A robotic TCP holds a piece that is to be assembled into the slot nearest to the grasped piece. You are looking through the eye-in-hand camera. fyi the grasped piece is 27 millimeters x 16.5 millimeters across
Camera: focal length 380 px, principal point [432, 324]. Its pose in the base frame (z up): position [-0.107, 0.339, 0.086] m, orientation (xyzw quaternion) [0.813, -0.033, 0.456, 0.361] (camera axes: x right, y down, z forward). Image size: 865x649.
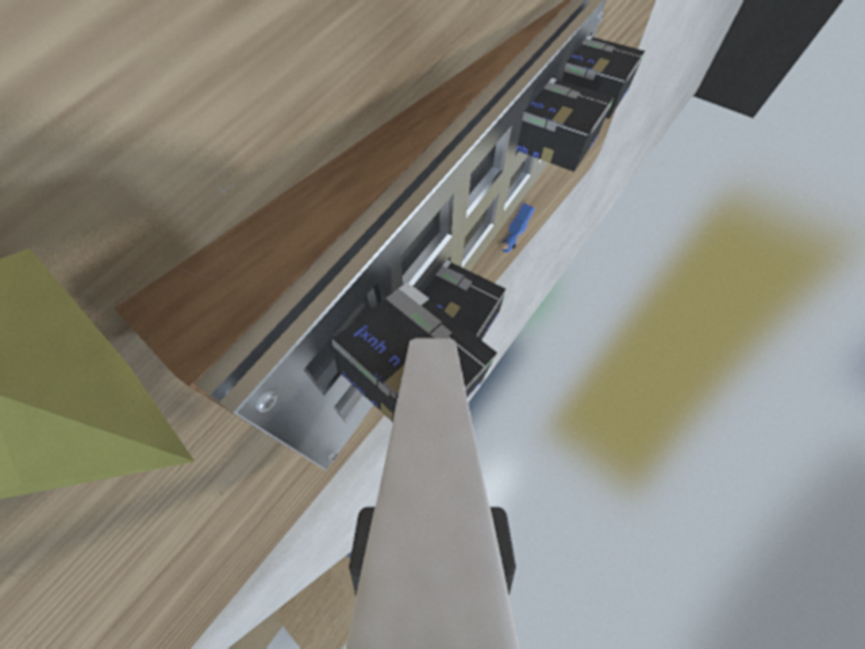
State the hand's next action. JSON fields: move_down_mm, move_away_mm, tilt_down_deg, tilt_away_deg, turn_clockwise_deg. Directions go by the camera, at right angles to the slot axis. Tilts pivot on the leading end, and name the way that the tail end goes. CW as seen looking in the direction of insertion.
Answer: {"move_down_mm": 6.6, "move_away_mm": -0.8, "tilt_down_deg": -10, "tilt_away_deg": 0, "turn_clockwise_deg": -9}
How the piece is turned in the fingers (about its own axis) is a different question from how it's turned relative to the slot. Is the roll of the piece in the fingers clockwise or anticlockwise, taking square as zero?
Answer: Clockwise
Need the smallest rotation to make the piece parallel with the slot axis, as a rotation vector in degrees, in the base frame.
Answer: [-7, 7, 0]
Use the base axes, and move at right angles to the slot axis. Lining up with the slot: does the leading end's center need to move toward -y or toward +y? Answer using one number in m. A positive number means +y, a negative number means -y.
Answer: -0.0040
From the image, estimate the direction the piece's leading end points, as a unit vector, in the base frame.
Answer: [0.00, 0.05, -1.00]
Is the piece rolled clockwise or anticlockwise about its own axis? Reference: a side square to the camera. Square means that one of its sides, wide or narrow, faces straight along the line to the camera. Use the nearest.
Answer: Clockwise
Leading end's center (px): [371, 325]
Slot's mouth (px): [350, 340]
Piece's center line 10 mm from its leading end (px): [397, 347]
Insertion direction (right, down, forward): [-0.85, -0.46, 0.27]
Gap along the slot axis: 0.0027 m
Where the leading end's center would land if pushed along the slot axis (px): [363, 321]
